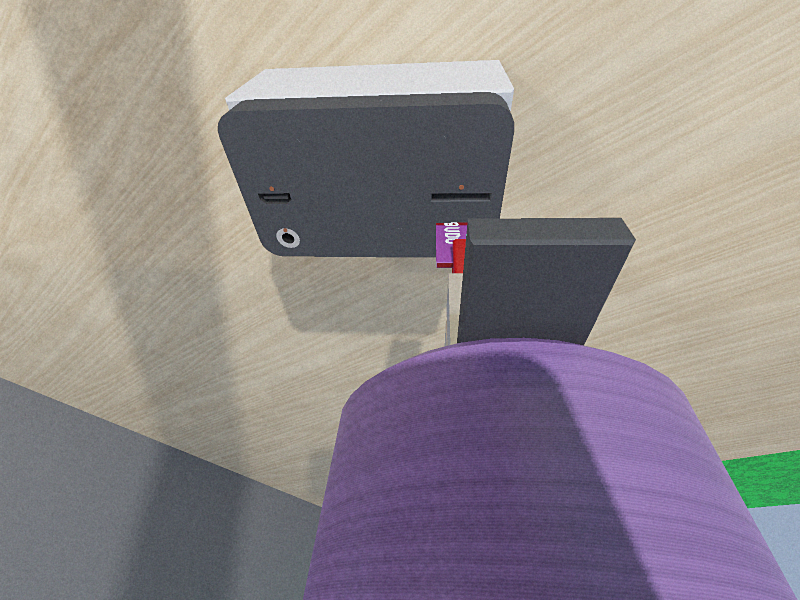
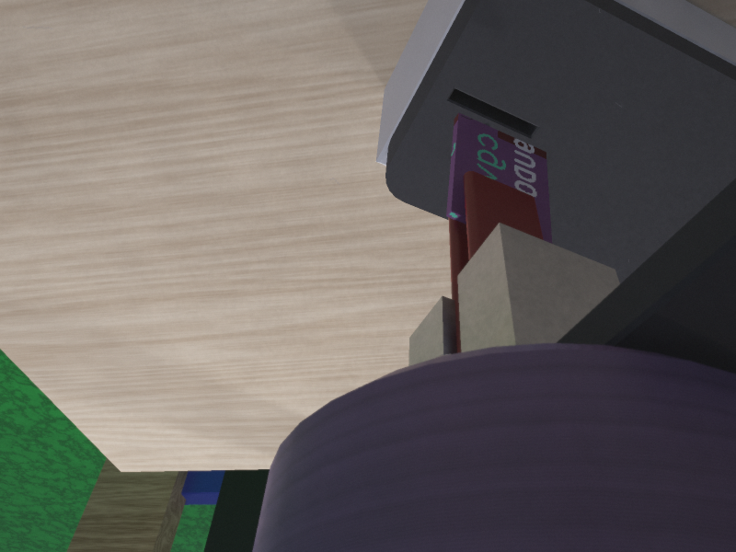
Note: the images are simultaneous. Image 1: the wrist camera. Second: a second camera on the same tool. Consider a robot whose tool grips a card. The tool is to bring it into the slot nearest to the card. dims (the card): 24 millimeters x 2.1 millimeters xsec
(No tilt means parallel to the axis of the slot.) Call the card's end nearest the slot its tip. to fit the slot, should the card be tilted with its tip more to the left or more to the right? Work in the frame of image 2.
left
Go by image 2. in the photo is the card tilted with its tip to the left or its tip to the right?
right
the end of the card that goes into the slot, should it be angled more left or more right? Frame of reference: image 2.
left
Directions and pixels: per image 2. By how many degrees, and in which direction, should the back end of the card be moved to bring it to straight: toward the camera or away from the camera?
6°, toward the camera
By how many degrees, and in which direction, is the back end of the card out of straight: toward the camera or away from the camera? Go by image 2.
6°, away from the camera
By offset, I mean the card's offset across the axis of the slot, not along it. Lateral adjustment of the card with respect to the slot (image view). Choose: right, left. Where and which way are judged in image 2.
Left
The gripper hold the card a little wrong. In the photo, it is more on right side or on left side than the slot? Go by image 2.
Right side
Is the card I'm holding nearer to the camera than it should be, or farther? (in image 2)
It's nearer than it should be.
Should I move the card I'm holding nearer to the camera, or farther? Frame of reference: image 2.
I should move it farther.
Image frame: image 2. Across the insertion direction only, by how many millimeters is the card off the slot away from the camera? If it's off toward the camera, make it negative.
-3.3 mm
